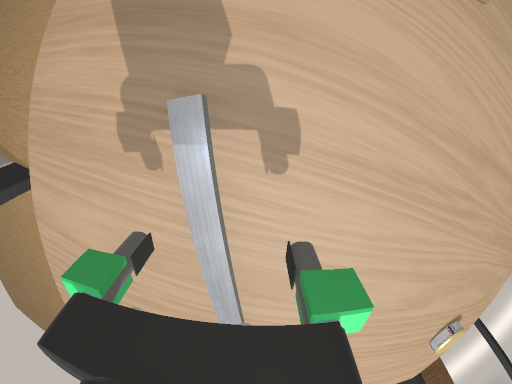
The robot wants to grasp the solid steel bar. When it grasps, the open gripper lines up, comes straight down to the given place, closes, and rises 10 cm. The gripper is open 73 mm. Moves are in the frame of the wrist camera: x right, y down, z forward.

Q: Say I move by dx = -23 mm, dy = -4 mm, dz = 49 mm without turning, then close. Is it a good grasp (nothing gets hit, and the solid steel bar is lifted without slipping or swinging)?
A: No
